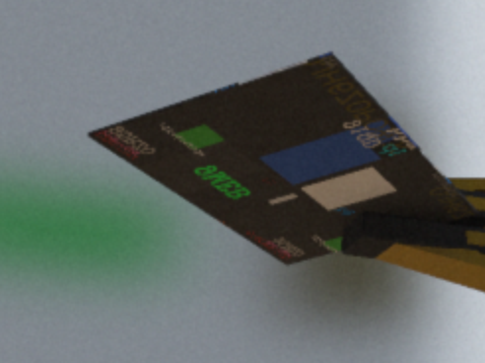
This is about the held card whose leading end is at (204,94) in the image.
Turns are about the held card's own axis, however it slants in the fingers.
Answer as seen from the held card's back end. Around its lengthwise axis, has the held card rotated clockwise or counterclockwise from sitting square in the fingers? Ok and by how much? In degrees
clockwise, 7.2°
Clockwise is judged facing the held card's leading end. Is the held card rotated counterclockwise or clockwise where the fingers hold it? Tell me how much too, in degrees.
counterclockwise, 7.2°
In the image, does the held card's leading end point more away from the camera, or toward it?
toward
